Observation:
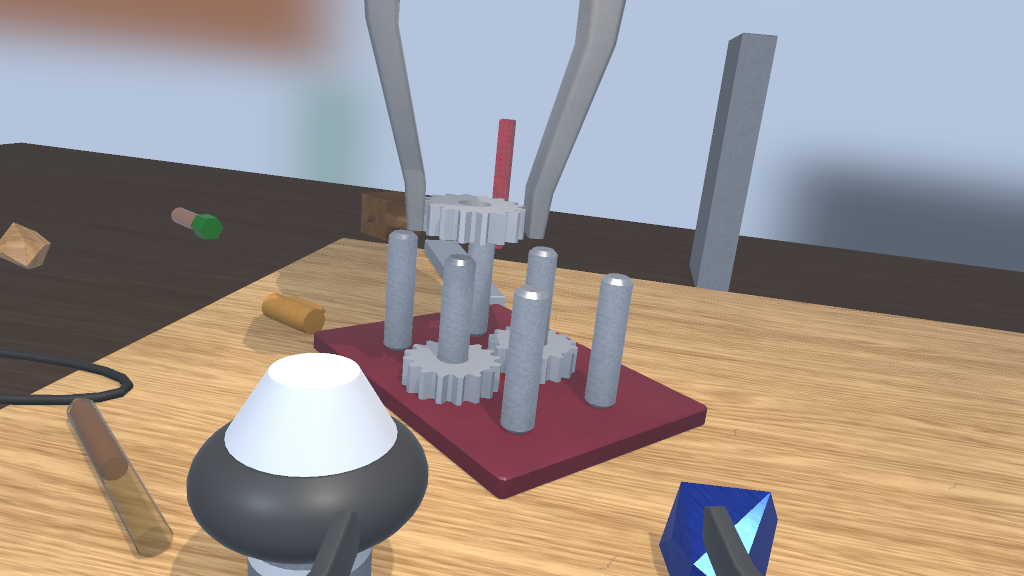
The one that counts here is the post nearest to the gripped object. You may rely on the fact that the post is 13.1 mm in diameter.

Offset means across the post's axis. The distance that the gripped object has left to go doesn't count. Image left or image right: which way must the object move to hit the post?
Image left

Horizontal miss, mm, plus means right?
4 mm
